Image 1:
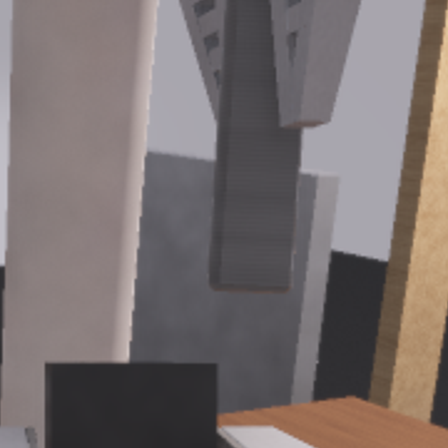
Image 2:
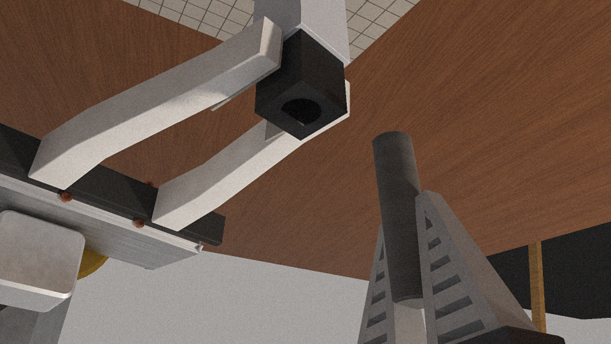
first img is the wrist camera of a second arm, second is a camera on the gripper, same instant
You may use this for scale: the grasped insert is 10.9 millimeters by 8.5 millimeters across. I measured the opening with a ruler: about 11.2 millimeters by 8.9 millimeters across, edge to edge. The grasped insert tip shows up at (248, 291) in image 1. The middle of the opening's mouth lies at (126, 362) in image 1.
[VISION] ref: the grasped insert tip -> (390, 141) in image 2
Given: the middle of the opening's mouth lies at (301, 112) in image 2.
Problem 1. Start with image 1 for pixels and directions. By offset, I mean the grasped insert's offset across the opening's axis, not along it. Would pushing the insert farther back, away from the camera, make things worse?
Yes

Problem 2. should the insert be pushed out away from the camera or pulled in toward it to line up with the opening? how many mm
pulled in toward the camera, 19 mm

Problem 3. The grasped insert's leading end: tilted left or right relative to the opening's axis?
Left

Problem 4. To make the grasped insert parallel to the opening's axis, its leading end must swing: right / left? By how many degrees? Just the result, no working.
3 degrees right
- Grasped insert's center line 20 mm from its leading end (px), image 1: (259, 134)
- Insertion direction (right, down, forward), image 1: [0.00, 1.00, 0.08]
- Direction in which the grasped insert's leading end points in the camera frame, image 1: [-0.05, 0.99, 0.10]
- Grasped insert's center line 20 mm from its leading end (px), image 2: (401, 208)
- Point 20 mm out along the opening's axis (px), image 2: (301, 173)
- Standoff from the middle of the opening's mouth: 9 mm
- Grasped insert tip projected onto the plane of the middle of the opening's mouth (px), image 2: (387, 114)
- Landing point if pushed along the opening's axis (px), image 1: (247, 361)

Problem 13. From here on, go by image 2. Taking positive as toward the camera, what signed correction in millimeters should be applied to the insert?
+4 mm

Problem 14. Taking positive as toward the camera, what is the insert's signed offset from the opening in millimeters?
-4 mm

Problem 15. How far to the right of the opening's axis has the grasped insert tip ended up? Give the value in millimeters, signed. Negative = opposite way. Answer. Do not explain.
+24

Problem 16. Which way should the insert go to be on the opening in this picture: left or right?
left
